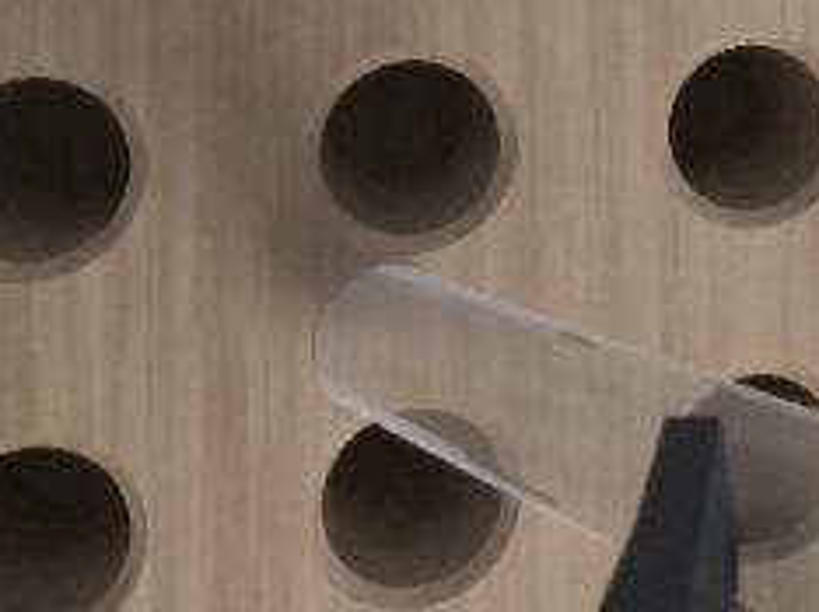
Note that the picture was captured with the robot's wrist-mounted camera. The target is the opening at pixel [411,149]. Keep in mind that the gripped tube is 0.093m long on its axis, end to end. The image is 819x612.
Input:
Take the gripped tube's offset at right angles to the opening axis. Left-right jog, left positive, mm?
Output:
-2.8 mm
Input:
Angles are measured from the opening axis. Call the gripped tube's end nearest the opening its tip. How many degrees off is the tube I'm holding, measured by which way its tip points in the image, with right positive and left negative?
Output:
-21°
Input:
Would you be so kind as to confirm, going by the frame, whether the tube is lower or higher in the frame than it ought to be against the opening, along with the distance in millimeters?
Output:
Lower, 15.1 mm
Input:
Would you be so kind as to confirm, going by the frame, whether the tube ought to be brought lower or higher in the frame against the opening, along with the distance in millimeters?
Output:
Higher, 15.1 mm
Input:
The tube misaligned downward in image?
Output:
Yes
